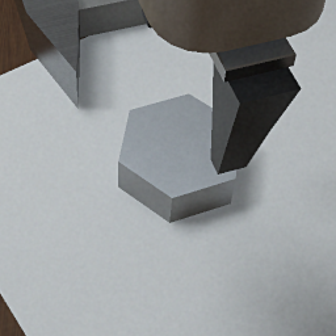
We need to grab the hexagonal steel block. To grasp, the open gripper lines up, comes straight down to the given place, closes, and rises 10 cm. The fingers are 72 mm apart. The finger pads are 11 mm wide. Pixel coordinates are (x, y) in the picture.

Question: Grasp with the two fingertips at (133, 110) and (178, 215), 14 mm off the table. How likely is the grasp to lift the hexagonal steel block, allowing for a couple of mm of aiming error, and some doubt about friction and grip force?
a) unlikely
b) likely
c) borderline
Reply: b
